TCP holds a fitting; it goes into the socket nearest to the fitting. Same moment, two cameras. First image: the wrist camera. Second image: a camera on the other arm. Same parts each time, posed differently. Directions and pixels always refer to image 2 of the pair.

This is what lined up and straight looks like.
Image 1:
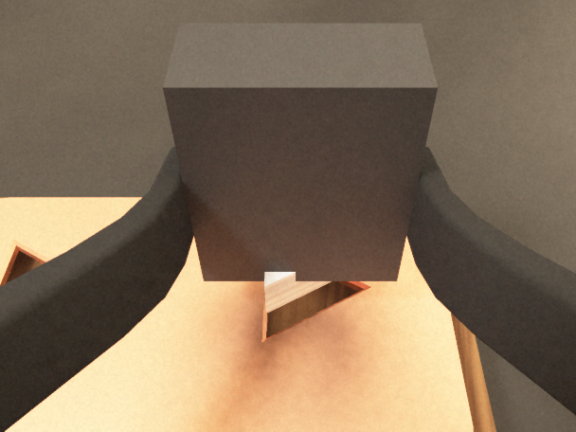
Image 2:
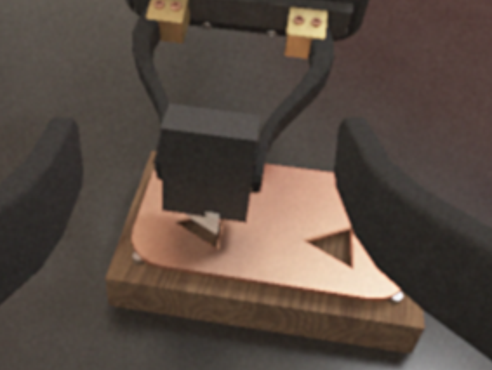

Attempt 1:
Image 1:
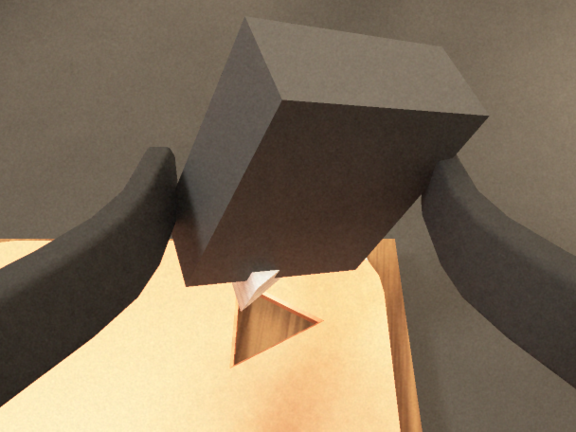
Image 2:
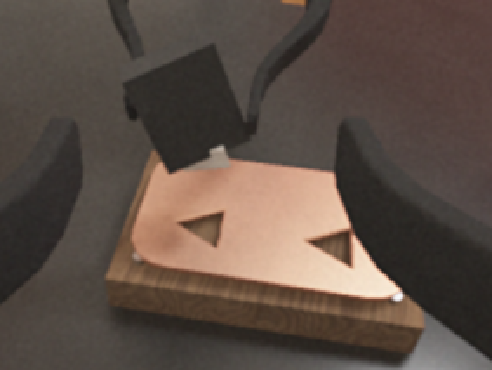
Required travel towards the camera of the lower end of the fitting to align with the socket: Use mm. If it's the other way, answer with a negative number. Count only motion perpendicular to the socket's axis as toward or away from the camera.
6.5
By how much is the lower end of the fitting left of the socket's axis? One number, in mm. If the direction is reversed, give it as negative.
-1.1
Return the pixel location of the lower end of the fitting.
(212, 160)
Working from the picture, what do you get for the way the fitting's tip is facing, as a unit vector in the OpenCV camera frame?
[0.35, 0.75, 0.56]
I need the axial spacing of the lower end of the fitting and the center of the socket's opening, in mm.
33.2 mm

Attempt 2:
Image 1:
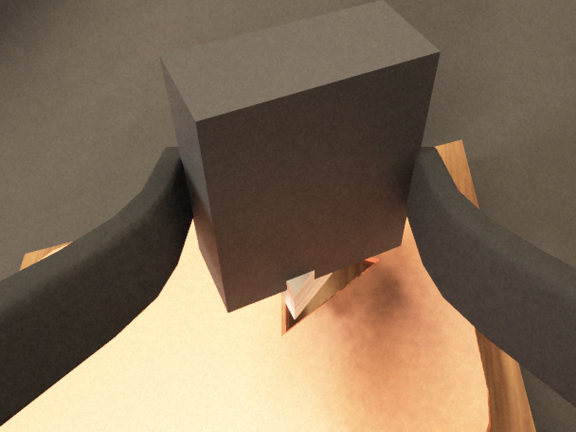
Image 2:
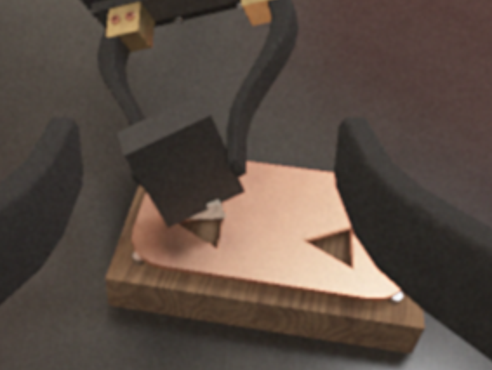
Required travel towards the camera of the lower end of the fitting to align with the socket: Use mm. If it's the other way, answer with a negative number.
2.9
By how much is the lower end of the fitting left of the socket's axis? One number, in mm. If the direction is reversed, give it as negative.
-0.2
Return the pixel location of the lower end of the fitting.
(207, 207)
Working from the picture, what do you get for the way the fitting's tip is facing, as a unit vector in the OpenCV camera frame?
[0.33, 0.67, 0.66]
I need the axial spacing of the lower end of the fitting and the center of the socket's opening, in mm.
8.4 mm

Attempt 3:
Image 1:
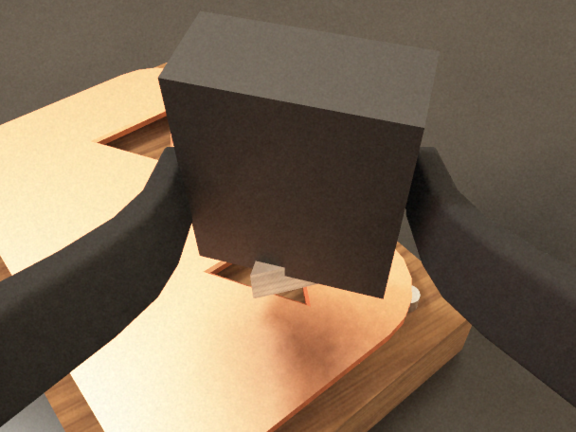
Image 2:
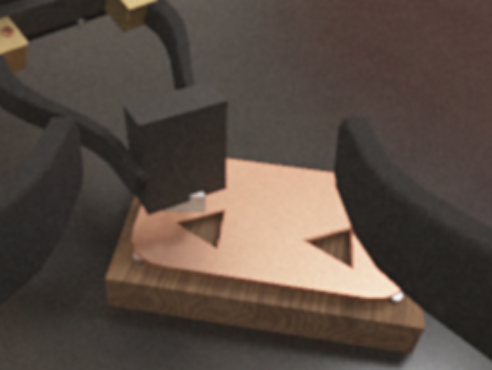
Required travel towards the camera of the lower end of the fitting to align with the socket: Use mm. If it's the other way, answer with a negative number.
1.6
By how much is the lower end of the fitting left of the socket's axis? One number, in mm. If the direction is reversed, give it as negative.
11.3
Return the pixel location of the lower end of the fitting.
(181, 202)
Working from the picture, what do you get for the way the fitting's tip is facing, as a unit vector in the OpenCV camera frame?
[0.01, 0.78, 0.63]
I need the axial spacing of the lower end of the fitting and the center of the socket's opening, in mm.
12.5 mm

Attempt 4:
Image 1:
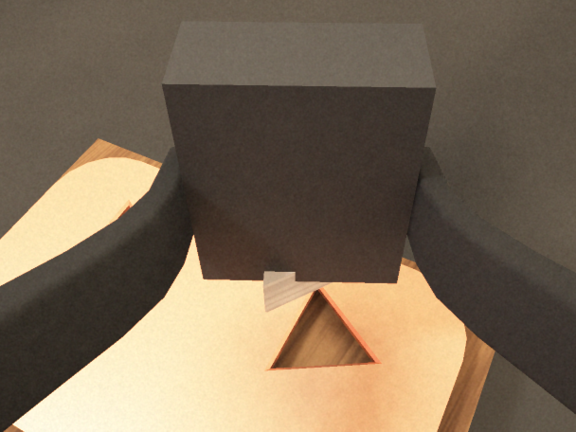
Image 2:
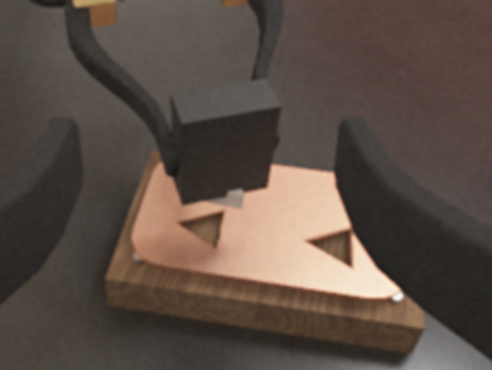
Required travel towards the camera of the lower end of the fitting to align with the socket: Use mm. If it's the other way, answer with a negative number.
-2.7
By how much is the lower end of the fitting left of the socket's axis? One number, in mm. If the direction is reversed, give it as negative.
-4.9
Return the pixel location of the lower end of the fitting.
(219, 193)
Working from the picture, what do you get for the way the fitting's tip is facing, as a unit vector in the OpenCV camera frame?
[-0.03, 0.67, 0.74]
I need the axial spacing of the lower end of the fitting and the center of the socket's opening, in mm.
23.1 mm

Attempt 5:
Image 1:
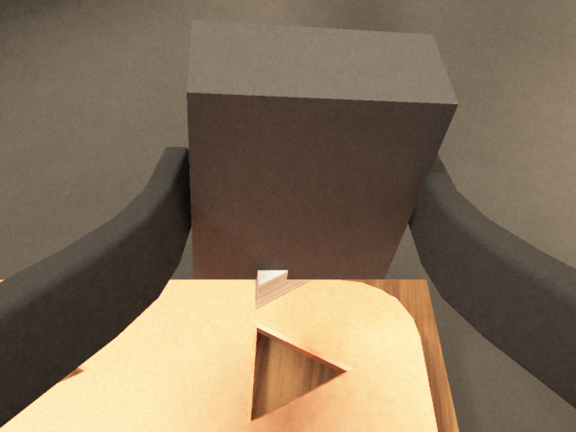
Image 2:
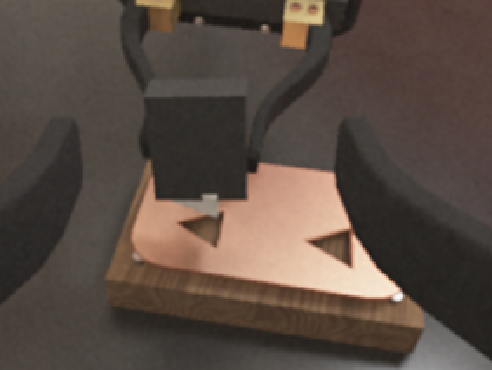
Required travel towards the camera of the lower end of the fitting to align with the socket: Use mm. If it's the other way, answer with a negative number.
-9.6
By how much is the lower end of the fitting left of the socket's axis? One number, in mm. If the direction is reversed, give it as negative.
1.4
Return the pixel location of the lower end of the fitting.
(203, 202)
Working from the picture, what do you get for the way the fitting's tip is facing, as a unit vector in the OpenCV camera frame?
[0.05, 0.85, 0.52]
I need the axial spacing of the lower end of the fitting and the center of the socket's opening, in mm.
23.7 mm
